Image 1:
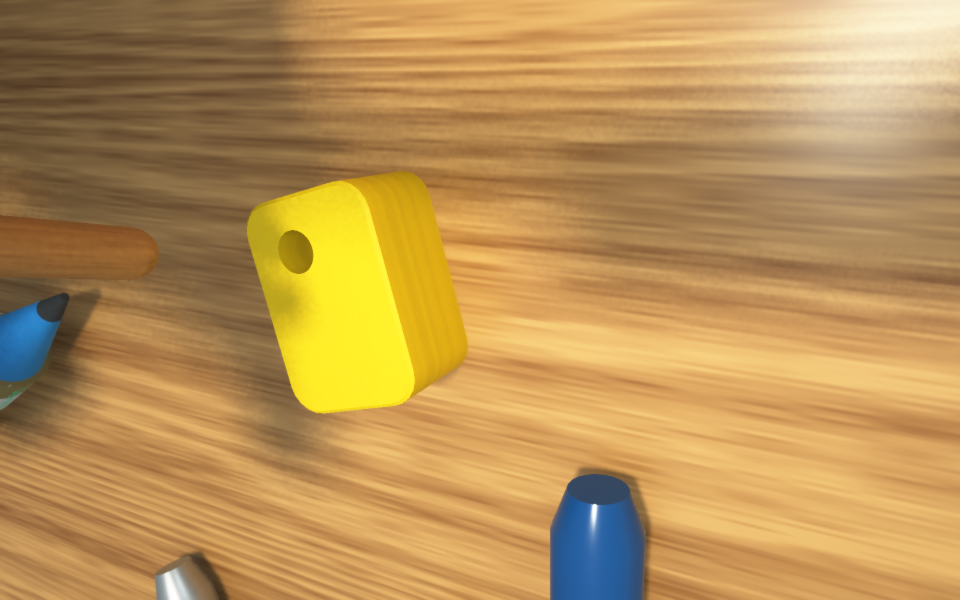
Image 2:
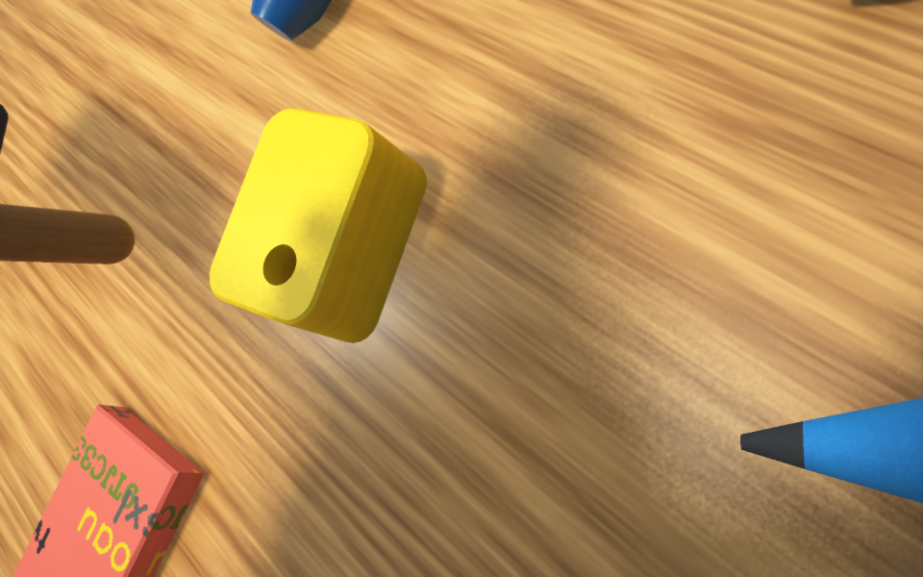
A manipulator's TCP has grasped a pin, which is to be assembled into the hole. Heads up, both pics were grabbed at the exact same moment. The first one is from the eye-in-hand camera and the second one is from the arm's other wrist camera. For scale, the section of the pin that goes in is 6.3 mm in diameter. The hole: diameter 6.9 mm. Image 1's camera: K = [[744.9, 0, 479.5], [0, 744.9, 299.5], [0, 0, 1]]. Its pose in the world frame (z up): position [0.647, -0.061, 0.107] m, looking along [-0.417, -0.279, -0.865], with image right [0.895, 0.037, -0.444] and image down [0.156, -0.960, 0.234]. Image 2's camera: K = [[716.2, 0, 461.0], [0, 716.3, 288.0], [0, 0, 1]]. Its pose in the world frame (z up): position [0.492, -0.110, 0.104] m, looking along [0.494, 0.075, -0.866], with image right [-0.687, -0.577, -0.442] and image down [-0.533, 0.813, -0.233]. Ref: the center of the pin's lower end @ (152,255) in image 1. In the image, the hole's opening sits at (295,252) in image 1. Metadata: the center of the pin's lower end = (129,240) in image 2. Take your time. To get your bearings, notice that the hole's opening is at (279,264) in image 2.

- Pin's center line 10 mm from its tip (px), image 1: (73,250)
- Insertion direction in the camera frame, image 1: [0.44, -0.23, 0.87]
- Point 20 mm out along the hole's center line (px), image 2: (183,226)
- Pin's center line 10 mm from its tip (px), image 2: (53,235)
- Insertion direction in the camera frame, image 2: [0.44, 0.23, 0.87]
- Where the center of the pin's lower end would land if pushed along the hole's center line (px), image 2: (265,287)
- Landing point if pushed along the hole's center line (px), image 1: (293,224)
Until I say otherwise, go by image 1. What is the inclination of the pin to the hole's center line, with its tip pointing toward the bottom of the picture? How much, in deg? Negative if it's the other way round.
13.8
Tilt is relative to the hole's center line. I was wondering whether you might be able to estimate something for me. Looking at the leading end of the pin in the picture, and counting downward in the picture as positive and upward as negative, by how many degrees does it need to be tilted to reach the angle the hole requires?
-13.8°
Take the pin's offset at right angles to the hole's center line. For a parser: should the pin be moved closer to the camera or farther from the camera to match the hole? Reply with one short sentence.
It should be moved farther from the camera.
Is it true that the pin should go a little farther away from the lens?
Yes
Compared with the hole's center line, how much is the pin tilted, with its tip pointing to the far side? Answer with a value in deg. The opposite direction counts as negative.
-0.8
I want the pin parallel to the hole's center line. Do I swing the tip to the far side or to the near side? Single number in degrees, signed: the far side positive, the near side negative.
0.8
